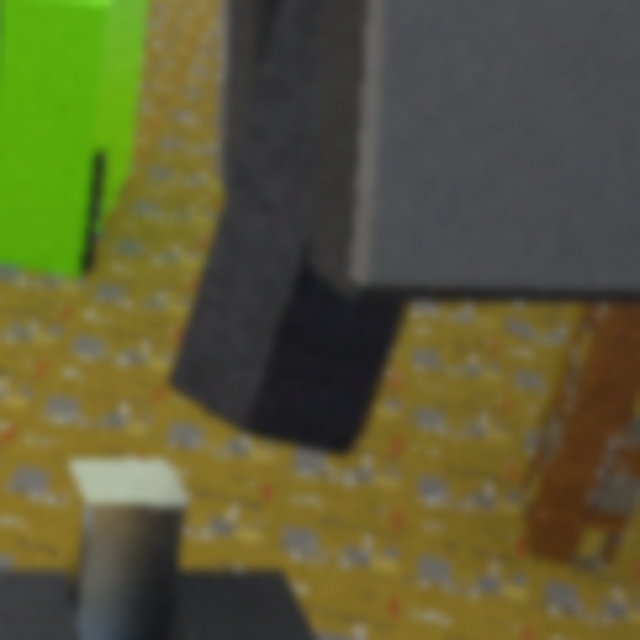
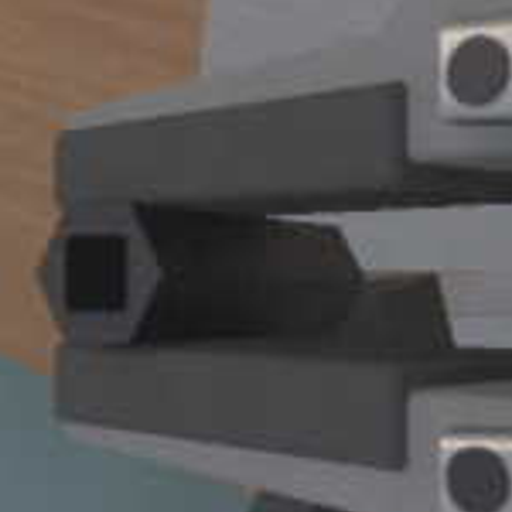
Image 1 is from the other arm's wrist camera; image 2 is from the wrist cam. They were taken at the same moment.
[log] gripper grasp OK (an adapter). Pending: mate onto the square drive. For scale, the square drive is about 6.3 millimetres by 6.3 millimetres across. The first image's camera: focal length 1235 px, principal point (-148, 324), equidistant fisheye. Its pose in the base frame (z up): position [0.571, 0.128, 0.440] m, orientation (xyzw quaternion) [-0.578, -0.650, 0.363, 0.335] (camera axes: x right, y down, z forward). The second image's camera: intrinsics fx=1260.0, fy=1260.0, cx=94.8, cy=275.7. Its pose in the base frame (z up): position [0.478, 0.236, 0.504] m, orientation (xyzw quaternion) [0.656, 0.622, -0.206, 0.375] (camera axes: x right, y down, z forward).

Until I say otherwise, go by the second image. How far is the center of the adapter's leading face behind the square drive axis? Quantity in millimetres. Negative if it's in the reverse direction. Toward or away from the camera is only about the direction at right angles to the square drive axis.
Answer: -8.7
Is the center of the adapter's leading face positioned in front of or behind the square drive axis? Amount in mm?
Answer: 8.7 mm in front
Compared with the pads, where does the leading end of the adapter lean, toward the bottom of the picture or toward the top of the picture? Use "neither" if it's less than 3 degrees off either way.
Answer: neither
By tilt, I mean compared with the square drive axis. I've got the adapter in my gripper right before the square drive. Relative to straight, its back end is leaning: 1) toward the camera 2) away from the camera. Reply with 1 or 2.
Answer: 1
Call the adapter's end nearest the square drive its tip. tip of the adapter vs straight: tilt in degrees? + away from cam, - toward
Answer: +11°
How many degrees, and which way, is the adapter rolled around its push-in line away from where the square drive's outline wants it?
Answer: 3° clockwise.
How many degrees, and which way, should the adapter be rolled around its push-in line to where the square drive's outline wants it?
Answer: 3° counterclockwise.
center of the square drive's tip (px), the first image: (128, 481)
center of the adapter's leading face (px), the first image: (267, 412)
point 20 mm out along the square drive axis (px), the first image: (165, 148)
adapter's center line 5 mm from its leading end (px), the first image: (293, 336)
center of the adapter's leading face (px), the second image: (310, 279)
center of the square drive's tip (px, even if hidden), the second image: (274, 295)
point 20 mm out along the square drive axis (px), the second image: (152, 297)
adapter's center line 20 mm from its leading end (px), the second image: (215, 276)
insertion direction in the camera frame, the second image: [0.75, 0.00, 0.66]
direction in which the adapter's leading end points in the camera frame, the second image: [0.61, 0.02, 0.80]
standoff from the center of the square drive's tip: 4.0 mm
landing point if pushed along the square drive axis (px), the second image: (333, 279)
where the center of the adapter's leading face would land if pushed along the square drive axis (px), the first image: (257, 473)
